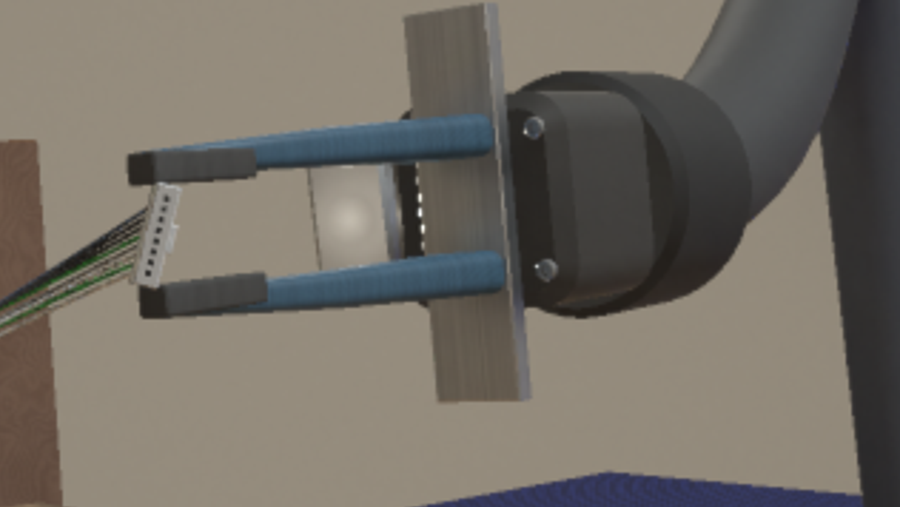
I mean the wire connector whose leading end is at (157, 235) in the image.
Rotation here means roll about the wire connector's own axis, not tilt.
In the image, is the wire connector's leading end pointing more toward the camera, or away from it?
toward
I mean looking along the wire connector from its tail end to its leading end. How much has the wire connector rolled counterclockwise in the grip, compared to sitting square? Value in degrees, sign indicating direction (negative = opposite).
19
